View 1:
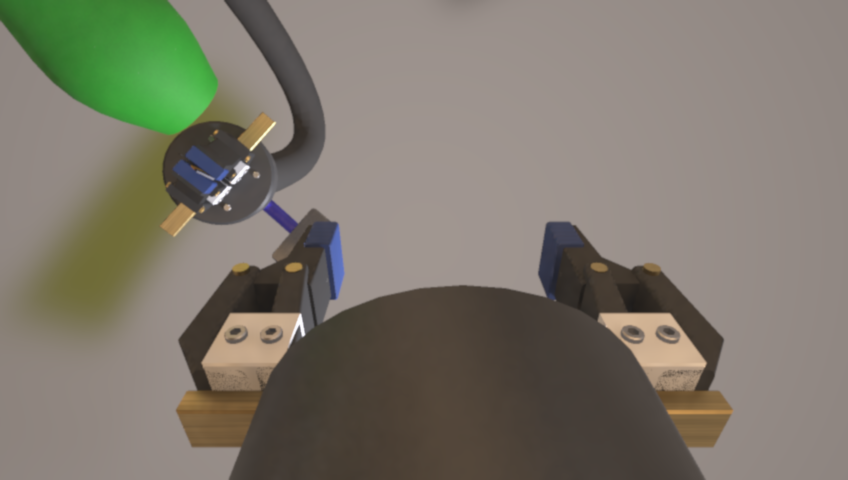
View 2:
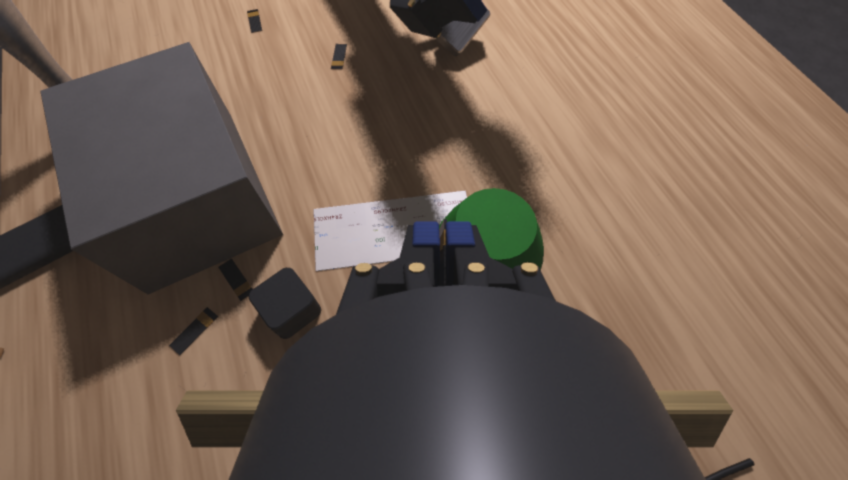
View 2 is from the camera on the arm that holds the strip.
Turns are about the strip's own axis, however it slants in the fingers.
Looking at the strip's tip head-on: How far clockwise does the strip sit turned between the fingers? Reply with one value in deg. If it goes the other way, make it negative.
-9
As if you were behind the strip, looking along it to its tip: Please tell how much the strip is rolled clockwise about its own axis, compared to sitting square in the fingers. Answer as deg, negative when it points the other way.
+9
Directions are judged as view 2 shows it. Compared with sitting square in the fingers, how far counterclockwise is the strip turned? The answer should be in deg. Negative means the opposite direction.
-9
